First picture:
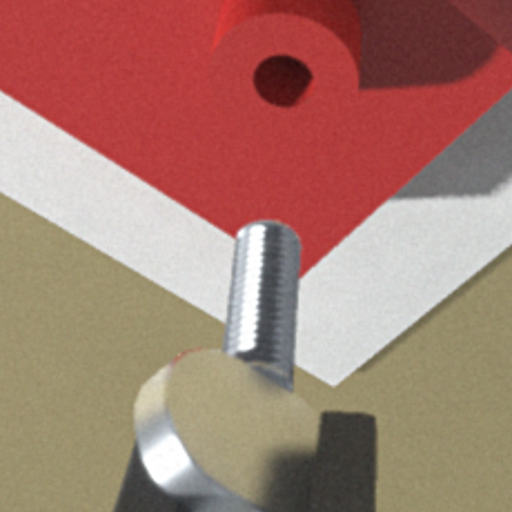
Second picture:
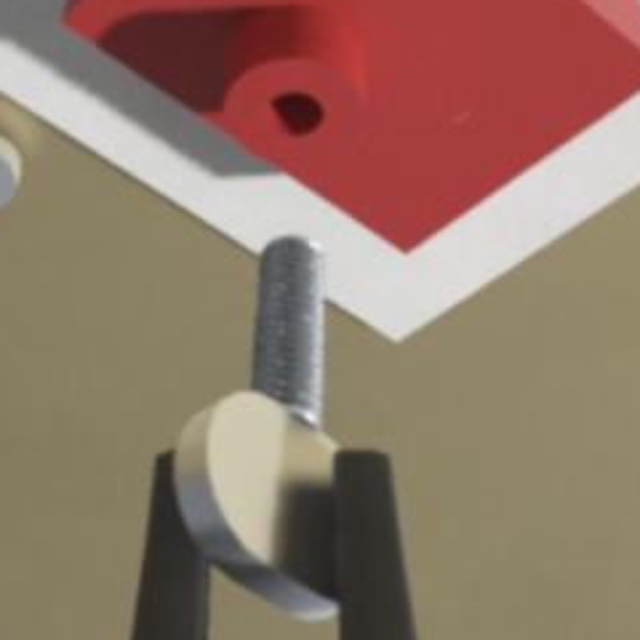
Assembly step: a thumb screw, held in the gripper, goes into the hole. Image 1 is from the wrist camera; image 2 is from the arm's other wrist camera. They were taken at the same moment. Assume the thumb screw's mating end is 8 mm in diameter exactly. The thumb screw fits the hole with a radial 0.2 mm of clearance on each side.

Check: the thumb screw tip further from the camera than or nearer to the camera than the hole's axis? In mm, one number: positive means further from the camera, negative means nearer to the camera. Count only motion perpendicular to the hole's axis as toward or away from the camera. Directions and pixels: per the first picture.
+3.6
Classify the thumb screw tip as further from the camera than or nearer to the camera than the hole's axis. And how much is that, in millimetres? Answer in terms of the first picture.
3.6 mm further
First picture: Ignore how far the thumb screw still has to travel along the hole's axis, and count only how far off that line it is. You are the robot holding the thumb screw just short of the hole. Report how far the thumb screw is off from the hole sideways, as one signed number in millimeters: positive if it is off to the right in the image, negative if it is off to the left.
+0.7 mm
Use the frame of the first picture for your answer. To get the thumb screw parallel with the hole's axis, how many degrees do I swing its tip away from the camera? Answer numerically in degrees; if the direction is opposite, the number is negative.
0
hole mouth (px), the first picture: (283, 81)
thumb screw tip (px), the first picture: (268, 244)
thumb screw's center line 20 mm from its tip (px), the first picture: (258, 363)
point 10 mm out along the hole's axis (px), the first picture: (278, 124)
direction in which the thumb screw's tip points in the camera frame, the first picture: [-0.04, -0.71, 0.70]
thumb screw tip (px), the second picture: (292, 255)
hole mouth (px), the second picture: (294, 114)
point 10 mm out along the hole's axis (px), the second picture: (294, 163)
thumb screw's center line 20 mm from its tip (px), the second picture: (285, 397)
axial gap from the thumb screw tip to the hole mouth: 29.7 mm
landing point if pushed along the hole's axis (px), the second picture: (294, 94)
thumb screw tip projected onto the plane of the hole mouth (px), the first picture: (286, 104)
